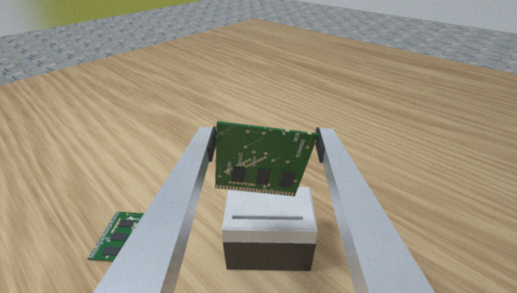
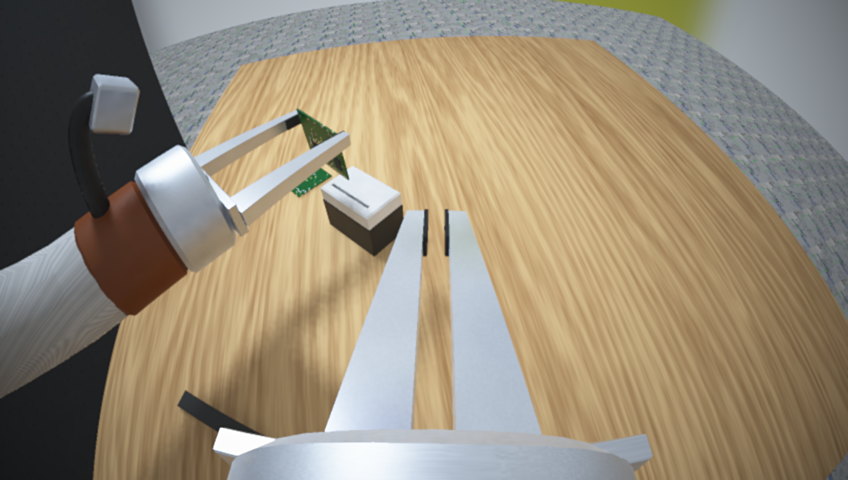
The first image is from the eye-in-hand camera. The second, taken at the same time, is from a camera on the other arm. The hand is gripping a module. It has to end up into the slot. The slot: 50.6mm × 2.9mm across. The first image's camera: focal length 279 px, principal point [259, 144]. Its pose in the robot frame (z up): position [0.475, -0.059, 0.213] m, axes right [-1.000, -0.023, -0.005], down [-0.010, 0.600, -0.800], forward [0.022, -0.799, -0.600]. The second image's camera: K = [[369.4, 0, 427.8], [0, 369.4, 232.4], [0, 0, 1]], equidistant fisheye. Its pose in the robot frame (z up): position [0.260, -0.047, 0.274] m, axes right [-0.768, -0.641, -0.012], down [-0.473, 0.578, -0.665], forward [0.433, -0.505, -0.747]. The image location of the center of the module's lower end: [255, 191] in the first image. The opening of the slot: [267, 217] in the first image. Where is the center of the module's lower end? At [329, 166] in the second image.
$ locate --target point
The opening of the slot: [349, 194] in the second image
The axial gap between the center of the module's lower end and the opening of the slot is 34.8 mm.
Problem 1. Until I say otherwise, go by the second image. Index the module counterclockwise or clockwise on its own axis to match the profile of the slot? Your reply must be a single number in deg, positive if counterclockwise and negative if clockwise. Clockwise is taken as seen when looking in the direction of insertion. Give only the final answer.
0.0
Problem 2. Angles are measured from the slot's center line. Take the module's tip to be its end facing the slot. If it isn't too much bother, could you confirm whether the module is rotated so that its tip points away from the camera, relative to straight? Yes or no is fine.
Yes
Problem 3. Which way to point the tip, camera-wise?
Toward the camera.
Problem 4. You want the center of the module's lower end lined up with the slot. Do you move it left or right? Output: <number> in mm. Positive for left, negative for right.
-11.4
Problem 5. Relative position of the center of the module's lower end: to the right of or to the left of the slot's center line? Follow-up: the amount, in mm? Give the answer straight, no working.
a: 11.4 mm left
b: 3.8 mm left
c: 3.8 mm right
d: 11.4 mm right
a
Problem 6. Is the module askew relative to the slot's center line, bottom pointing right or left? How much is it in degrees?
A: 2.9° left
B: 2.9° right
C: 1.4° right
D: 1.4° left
B
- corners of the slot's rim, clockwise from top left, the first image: [232, 215], [303, 216], [303, 219], [232, 218]
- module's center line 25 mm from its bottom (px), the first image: [260, 165]
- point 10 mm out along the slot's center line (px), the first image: [267, 207]
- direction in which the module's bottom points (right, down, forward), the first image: [-0.13, 0.70, 0.71]
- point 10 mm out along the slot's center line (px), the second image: [347, 186]
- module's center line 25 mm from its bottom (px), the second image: [323, 145]
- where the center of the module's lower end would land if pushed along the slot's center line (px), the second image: [337, 196]
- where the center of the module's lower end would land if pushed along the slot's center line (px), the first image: [256, 227]
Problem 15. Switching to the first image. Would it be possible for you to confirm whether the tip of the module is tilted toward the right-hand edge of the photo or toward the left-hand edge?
It is tilted toward the left-hand edge.
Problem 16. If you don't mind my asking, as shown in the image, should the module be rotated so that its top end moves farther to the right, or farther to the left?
Its top end should move 7.7° farther to the left.
